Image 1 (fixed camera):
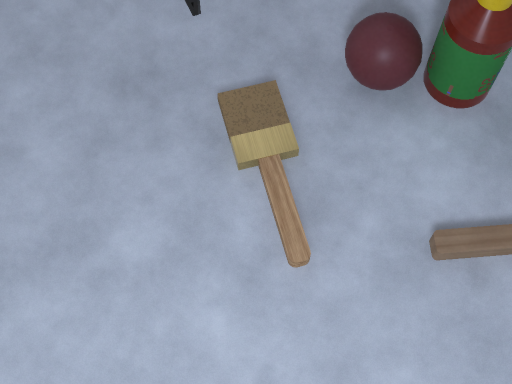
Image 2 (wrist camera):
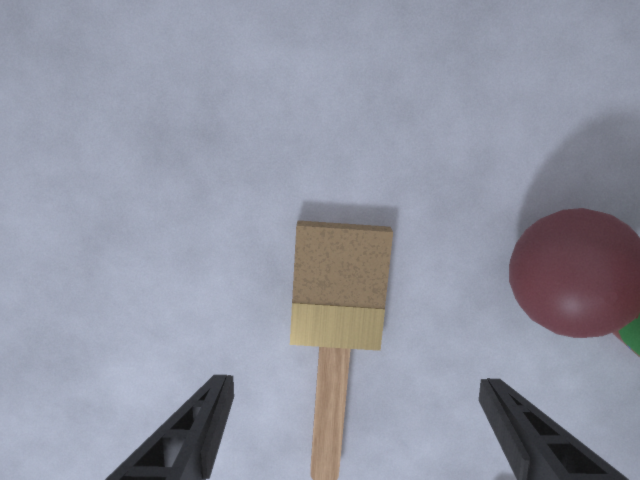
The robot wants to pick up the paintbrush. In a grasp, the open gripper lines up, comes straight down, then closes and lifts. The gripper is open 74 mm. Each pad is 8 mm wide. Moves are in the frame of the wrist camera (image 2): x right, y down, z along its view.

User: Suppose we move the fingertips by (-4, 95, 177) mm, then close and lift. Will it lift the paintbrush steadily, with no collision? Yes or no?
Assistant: Yes

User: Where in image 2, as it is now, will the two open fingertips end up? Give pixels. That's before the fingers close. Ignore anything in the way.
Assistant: (272, 457) and (388, 459)

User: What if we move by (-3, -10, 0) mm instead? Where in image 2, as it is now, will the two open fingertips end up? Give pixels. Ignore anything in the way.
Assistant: (223, 352) and (468, 355)

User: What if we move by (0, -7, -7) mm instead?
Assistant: (230, 366) and (486, 370)

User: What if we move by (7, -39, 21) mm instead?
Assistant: (264, 254) and (480, 257)

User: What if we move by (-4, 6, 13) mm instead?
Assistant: (228, 392) and (455, 395)

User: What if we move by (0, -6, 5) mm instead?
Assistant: (236, 362) and (474, 365)

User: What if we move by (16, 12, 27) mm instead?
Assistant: (292, 397) and (502, 400)

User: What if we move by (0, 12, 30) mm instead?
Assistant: (247, 396) and (453, 399)

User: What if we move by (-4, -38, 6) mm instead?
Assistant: (224, 259) and (460, 262)
